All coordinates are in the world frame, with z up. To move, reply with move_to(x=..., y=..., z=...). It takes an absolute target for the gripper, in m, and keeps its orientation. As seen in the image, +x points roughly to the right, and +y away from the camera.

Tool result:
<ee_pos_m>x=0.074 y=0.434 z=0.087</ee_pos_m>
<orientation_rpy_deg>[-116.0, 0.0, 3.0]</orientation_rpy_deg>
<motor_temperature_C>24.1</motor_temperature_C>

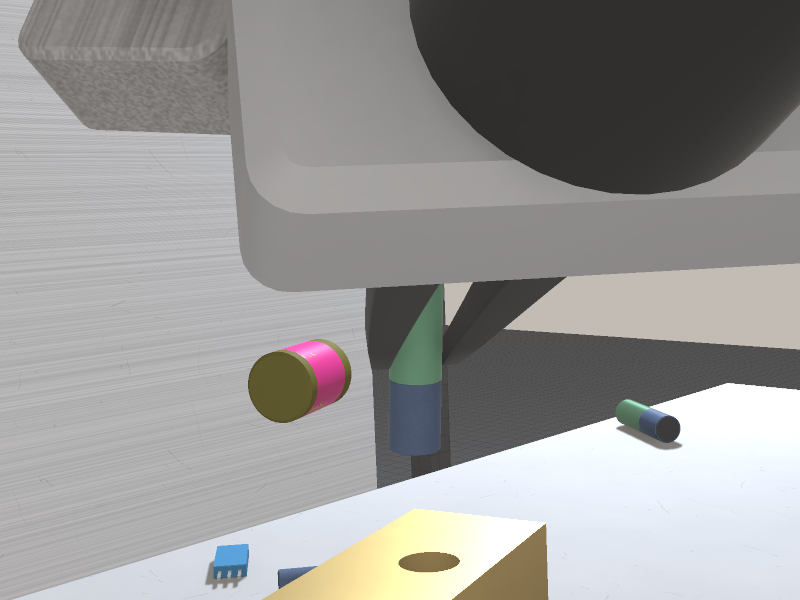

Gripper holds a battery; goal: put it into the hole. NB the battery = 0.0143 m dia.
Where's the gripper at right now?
x=0.074 y=0.434 z=0.087
